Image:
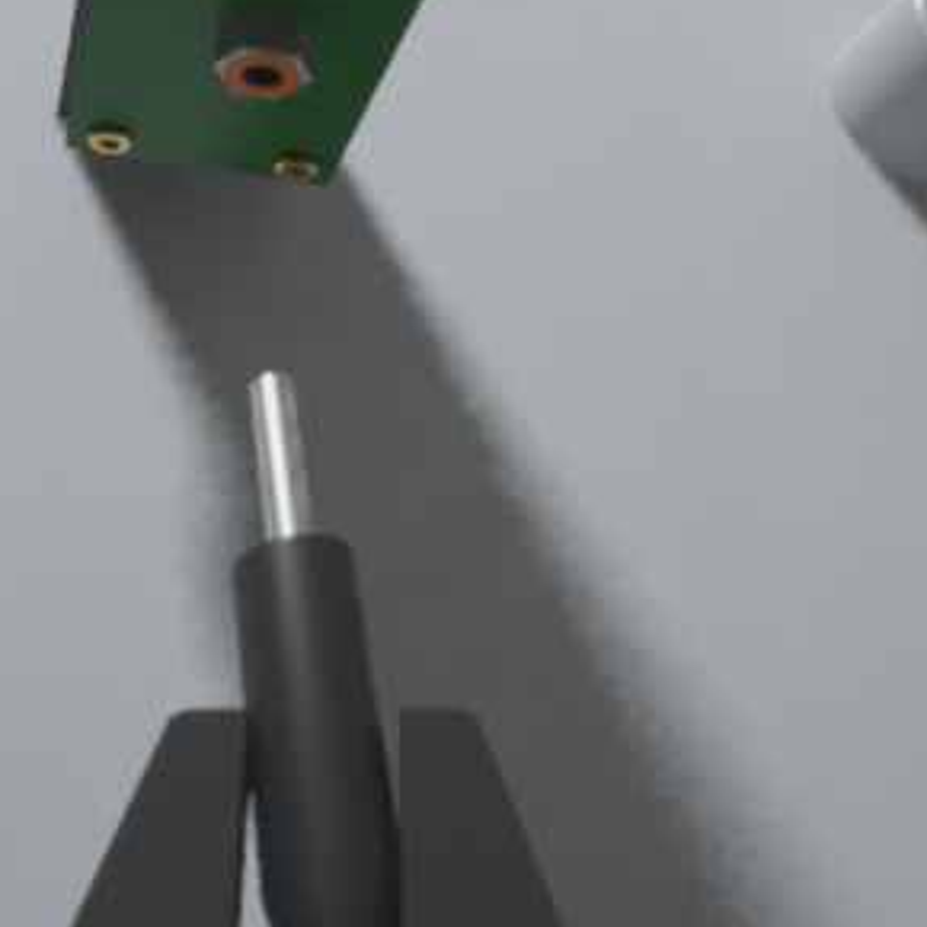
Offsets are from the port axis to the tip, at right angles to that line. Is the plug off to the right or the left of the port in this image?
The right
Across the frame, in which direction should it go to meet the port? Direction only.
left
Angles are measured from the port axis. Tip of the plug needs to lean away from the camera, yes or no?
No
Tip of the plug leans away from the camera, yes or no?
Yes
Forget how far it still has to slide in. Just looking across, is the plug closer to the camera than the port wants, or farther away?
closer
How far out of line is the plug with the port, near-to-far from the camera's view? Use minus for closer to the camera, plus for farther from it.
-2.3 mm
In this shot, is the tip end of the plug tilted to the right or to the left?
It's tilted to the left.
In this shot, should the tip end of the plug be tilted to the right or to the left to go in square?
It should be tilted to the right.
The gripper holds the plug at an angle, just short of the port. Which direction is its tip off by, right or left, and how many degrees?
Left, 9.3 degrees
